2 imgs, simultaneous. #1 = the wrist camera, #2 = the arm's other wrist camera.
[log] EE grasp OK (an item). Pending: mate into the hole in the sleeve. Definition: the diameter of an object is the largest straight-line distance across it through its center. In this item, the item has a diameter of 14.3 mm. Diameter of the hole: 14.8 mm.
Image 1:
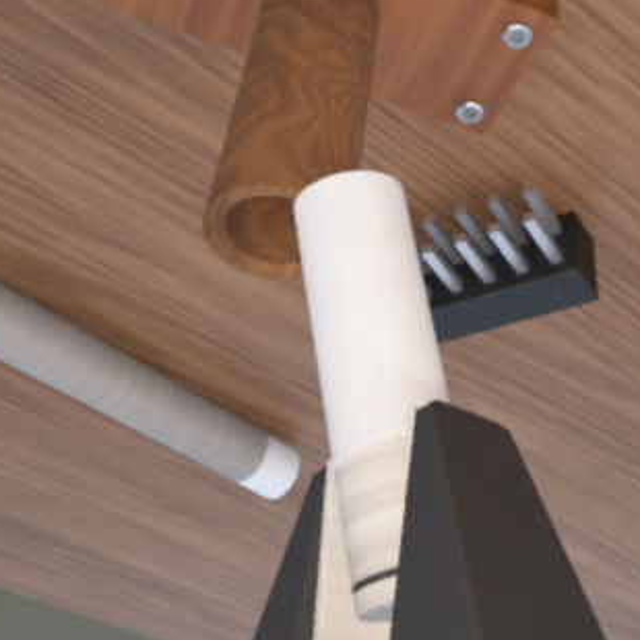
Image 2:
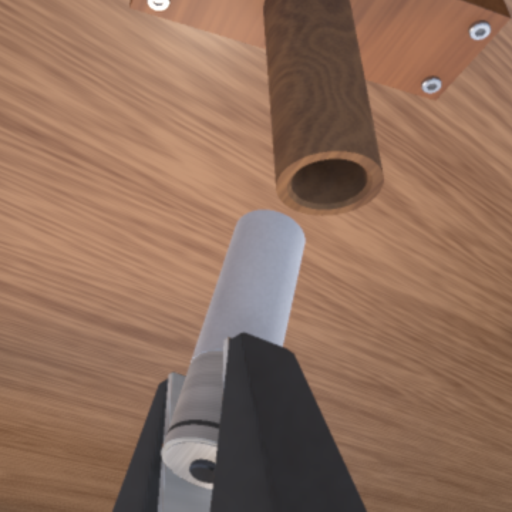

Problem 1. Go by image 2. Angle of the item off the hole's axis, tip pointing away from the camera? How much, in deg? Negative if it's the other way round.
15
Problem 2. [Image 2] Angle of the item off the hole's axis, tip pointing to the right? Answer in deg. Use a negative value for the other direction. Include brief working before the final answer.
Tip at (270, 235)
50 mm back along its center line: (206, 467)
If it were straight, that would be at (287, 502)
The difference has a component of 70.7 px to the left
At about 6.51 px/mm, that's 70.7 / 6.51 = 10.9 mm
Its tail end leans asin(10.9 / 50) = 13° that way, so its tip points to the right
Final answer: 13
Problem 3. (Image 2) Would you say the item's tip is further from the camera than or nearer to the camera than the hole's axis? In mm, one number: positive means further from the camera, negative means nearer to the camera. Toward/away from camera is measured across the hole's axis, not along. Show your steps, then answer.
Image 2: tip at (270, 235), hole at (329, 185)
Image 1: tip at (348, 198), hole at (276, 235)
Let g be the gap along the axis, d the offset away from image 2's camera, and s the offset to the right in image 2
s ≈ -12.6 mm
In image 2 it looks 8.4 mm out along the axis: 0.81 g + 0.59 d + 0.03 s = 8.4
In image 1 it looks -6.4 mm out along the axis: 0.77 g - 0.6 d + 0.22 s = -6.4
Solving: g = 3.3 mm, d = 10.3 mm
Final answer: 10.3
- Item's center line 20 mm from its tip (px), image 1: (375, 341)
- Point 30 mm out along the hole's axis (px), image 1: (237, 425)
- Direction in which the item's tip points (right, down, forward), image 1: [-0.20, -0.83, 0.51]
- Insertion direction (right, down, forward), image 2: [-0.03, -0.79, 0.61]
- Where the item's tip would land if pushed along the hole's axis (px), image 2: (269, 221)
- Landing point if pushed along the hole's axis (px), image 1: (351, 180)
